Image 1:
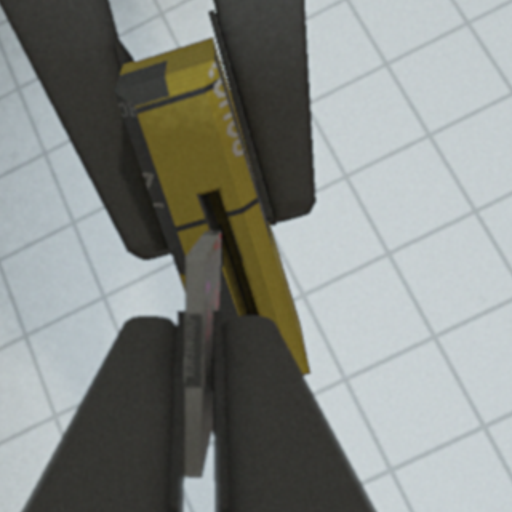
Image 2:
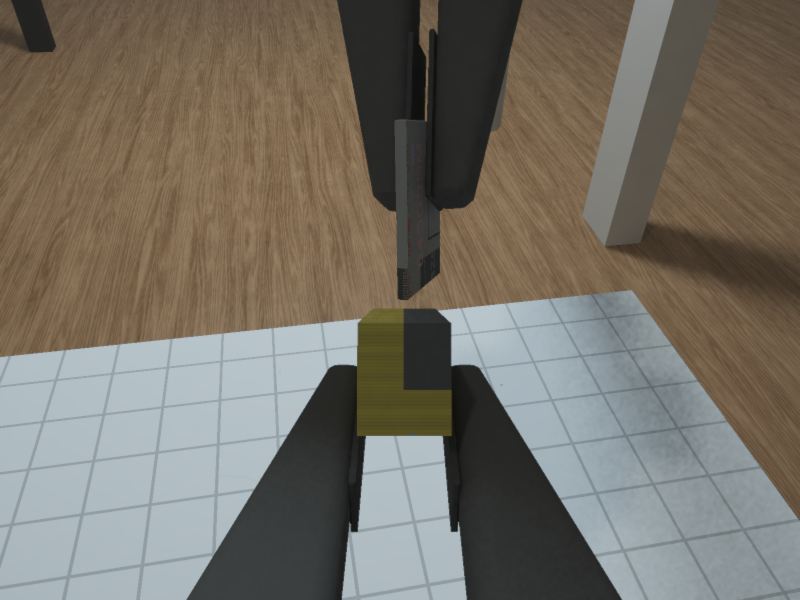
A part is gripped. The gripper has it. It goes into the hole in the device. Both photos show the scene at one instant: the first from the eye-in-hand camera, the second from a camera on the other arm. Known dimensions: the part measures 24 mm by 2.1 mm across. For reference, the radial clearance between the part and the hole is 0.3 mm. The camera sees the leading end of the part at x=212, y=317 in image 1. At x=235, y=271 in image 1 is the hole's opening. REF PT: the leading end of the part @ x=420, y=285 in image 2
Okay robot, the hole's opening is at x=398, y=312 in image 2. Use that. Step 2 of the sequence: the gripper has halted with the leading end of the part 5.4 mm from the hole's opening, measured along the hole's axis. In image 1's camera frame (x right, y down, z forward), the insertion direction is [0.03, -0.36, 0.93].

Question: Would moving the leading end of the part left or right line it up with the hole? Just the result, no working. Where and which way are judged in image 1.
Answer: Right
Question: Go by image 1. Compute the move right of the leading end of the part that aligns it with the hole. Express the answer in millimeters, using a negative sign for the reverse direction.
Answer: 3.5
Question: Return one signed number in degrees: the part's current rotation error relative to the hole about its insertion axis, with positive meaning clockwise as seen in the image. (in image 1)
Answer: 17
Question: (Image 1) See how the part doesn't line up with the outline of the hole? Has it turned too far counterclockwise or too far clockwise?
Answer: clockwise
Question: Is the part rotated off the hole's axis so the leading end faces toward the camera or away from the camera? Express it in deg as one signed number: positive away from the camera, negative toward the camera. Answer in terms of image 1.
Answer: 17
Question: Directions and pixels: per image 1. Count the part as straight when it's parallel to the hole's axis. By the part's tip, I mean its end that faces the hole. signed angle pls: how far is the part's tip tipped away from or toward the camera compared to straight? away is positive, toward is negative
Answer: +17°
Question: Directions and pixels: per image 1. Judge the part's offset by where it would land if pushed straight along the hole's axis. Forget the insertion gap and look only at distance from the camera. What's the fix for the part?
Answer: Move it toward the camera.
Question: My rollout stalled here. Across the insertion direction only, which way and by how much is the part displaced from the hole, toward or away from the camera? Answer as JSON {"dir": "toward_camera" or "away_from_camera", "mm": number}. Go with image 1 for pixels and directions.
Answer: {"dir": "away_from_camera", "mm": 4.4}
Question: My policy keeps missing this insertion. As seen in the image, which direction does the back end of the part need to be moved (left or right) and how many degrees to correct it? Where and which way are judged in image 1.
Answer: Right, 3 degrees
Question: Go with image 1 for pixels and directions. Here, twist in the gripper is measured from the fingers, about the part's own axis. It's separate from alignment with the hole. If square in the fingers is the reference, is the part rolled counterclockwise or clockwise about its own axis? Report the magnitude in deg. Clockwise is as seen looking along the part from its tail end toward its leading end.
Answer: 1° clockwise
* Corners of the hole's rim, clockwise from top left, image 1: x=199, y=195, x=219, y=189, x=268, y=342, x=250, y=347
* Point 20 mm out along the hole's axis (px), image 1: x=240, y=337
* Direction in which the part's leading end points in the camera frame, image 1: [0.11, -0.08, 0.99]
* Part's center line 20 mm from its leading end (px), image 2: x=419, y=185
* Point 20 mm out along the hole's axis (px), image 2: x=398, y=211
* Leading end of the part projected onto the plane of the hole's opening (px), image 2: x=420, y=312
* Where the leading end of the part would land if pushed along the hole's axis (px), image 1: x=211, y=300
